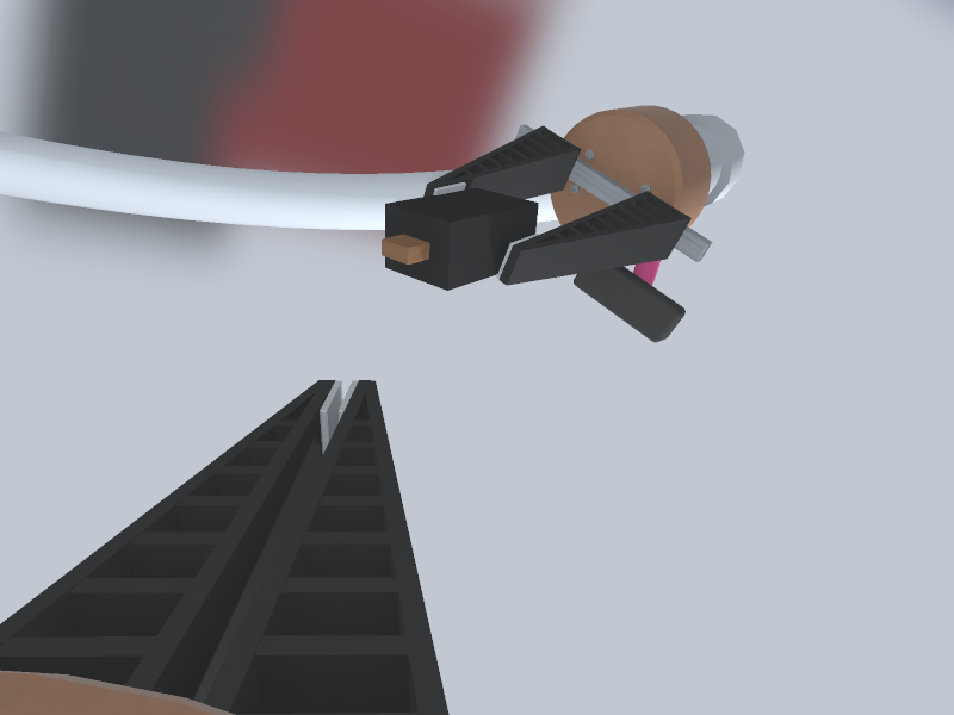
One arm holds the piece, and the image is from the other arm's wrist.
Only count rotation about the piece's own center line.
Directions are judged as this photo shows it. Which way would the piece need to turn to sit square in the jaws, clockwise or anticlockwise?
Clockwise
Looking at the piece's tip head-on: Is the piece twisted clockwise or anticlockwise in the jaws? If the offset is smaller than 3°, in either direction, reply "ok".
Anticlockwise
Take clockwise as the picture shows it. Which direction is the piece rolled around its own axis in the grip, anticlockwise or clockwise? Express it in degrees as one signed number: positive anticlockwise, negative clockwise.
20
